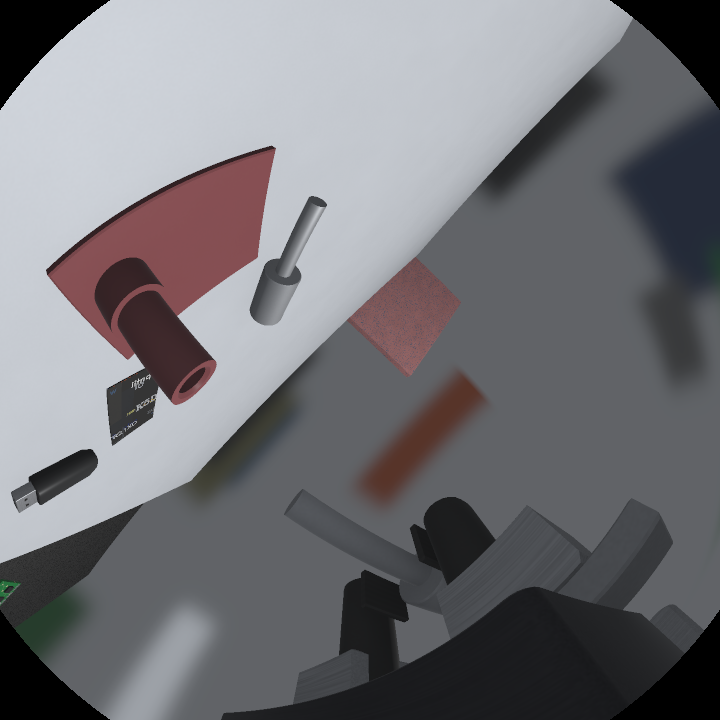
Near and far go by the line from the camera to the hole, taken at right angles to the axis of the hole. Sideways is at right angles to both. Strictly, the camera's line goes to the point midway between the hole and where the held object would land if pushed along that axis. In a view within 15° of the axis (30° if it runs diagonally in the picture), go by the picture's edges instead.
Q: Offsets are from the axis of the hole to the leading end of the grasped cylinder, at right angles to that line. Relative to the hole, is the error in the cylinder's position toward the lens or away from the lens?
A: Away from the lens

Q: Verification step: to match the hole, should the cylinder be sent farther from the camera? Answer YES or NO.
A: NO

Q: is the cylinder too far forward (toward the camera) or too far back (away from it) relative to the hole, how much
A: too far back, 5.9 mm

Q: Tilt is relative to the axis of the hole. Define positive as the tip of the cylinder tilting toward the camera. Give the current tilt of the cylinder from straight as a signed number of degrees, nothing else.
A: -6

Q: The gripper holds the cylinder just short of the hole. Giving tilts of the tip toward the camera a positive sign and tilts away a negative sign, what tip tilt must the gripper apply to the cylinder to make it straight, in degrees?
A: +6°

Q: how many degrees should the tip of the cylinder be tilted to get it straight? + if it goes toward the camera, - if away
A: +6°

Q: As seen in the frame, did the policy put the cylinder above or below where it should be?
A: Below

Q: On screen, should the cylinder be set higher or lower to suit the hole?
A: higher

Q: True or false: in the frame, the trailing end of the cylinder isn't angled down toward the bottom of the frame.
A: True

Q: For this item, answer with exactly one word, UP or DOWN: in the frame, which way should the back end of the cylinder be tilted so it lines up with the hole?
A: DOWN

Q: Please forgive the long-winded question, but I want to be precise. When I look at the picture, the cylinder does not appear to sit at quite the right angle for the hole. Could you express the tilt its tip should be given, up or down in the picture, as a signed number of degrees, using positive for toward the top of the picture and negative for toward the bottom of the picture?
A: +4°
